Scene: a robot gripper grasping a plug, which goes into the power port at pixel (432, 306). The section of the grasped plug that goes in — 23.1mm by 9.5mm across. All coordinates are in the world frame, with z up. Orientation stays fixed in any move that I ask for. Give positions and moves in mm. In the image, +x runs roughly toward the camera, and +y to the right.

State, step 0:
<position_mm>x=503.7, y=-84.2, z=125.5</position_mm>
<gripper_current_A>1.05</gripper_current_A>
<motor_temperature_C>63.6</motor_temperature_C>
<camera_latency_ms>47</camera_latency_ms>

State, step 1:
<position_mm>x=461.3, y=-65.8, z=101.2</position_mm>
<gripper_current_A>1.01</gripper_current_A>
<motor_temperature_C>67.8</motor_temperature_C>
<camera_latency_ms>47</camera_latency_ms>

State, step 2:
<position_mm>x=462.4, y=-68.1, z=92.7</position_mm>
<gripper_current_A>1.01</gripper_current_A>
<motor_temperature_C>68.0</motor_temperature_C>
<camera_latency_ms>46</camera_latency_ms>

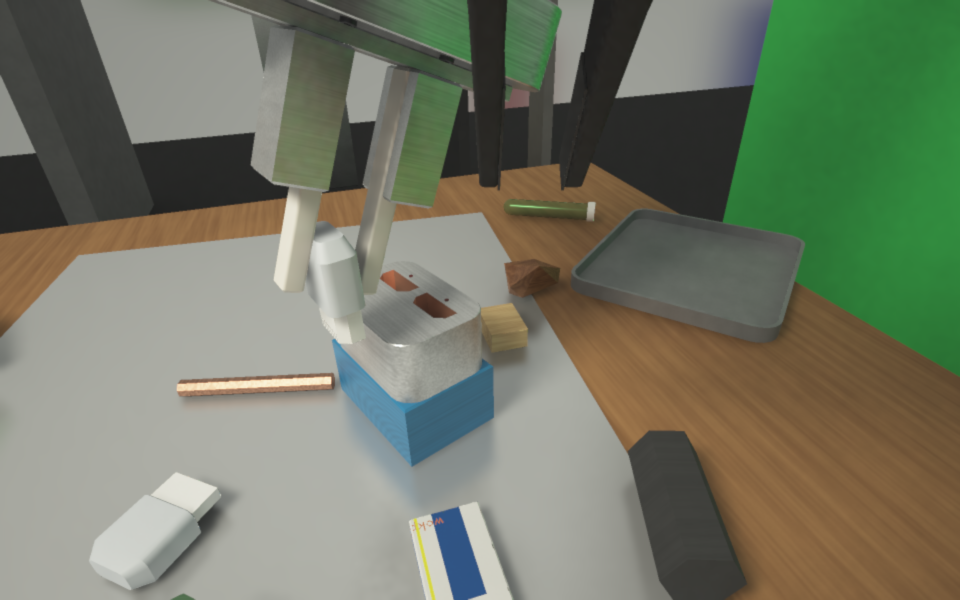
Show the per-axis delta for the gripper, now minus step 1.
x=1.1, y=-2.3, z=-8.5
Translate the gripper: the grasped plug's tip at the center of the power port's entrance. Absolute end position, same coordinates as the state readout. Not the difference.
x=435.7, y=-33.5, z=84.4
